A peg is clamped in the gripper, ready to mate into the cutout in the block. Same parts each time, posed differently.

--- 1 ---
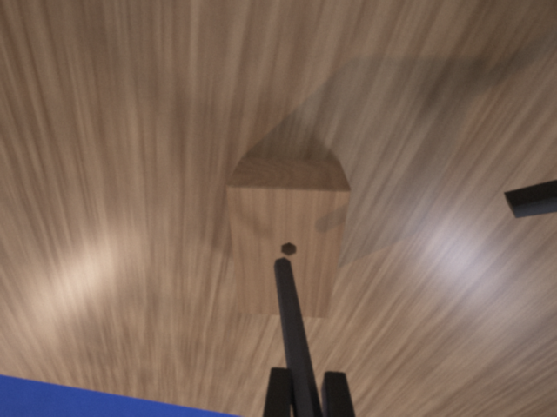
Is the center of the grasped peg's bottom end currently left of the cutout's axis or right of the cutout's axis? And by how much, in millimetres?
Left, 3.1 mm
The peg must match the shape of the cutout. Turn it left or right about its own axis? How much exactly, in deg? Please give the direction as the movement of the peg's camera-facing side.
Left, 14 degrees
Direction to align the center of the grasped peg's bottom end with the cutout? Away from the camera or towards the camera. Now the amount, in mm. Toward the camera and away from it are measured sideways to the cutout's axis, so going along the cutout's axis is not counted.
Away, 0.4 mm
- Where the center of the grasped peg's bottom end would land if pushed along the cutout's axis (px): [283, 248]
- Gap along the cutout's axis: 11.7 mm

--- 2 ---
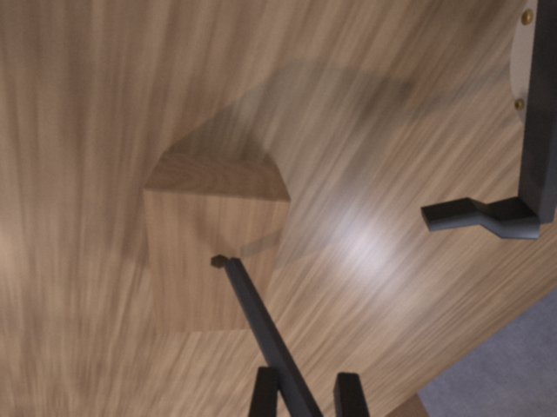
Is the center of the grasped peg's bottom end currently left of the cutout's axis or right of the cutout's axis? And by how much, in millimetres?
Right, 5.8 mm
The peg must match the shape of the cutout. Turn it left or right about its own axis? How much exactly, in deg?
Right, 7 degrees
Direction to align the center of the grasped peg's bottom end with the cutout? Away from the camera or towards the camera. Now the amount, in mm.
Away, 1.7 mm
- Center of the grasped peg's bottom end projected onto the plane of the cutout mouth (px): [231, 258]
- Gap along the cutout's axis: 3.2 mm

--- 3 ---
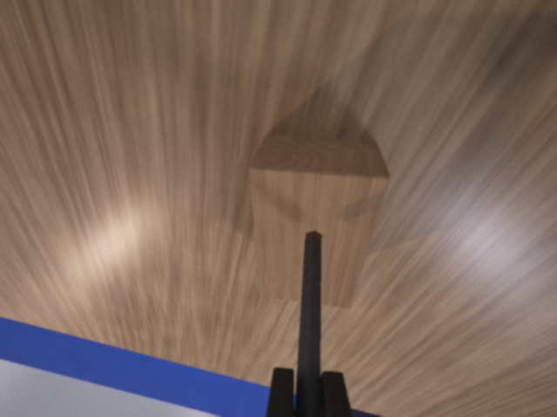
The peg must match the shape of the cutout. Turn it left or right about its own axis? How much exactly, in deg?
Right, 5 degrees
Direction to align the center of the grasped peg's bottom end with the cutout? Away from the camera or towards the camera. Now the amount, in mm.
Away, 5.5 mm
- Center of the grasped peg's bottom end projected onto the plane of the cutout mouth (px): [314, 229]
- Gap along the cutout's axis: 9.1 mm

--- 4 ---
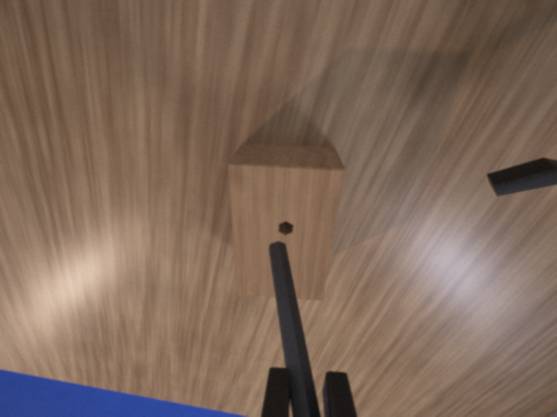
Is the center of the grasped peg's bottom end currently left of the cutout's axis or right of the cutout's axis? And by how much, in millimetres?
Left, 3.7 mm
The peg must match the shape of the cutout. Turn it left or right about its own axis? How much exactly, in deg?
Left, 4 degrees
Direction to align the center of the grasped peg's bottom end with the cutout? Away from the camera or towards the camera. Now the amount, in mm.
Away, 6.0 mm
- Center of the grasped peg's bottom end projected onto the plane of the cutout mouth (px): [280, 218]
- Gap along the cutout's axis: 25.4 mm

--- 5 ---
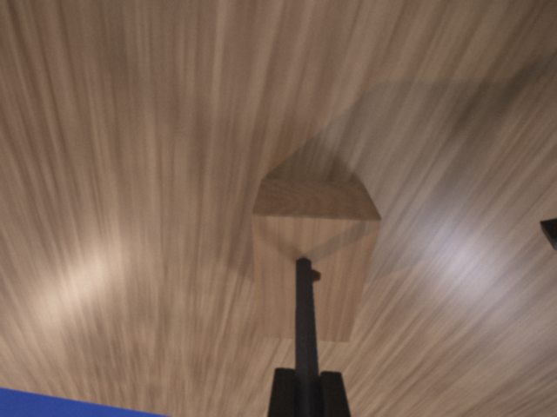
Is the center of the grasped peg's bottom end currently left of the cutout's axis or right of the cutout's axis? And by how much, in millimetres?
Left, 4.6 mm
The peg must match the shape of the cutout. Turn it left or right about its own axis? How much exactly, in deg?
0 degrees
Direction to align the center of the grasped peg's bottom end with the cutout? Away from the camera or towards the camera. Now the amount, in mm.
Away, 10.2 mm
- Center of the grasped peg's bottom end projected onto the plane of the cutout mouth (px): [303, 262]
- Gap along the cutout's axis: 1.1 mm

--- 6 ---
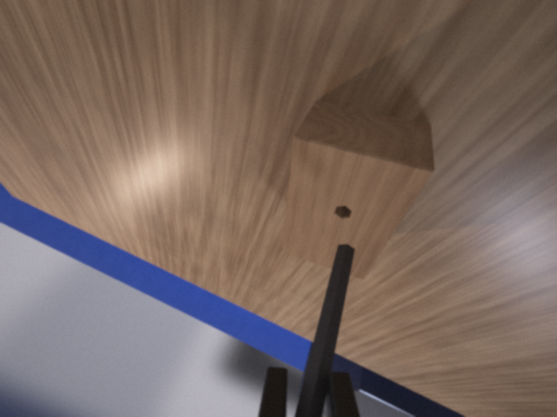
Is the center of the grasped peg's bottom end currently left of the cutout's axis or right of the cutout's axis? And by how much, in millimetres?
Right, 5.5 mm
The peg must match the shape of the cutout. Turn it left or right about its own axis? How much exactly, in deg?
Right, 6 degrees
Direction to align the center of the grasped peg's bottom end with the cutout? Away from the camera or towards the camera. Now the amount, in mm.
Away, 0.8 mm
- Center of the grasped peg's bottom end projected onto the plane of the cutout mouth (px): [353, 213]
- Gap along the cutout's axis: 23.6 mm

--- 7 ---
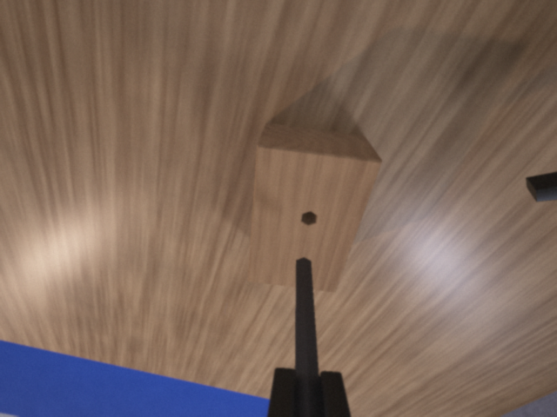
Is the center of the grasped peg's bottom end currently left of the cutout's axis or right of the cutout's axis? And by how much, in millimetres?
Left, 4.0 mm
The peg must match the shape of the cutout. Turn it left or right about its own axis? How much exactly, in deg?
Right, 6 degrees
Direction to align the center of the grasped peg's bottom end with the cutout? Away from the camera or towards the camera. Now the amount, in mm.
Towards, 13.3 mm
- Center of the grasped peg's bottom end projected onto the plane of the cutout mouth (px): [302, 237]
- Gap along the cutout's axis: 20.6 mm

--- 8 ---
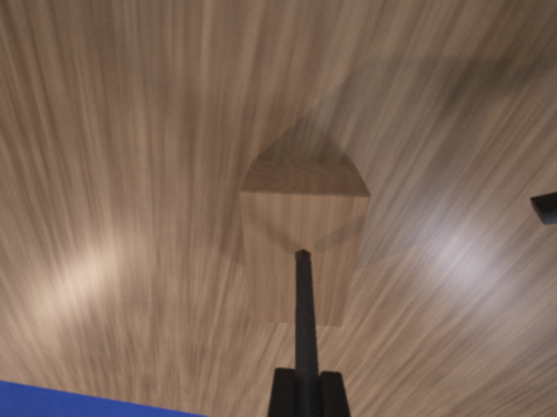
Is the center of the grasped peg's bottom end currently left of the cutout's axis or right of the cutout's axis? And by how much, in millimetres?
0.0 mm
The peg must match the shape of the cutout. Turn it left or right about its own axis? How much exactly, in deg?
0 degrees
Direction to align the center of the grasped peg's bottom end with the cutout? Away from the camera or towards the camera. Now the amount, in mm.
0.0 mm
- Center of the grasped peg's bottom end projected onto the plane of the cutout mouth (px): [303, 256]
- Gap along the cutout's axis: 5.5 mm
